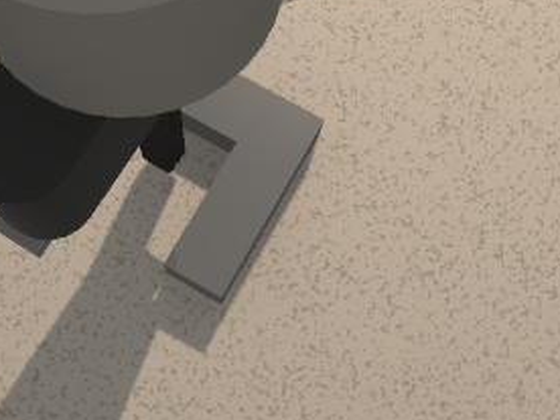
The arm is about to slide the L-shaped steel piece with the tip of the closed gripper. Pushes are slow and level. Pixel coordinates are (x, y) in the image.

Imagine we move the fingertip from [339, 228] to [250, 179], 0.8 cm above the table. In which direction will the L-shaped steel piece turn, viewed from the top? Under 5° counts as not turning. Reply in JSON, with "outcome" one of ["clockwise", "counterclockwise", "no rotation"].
{"outcome": "no rotation"}
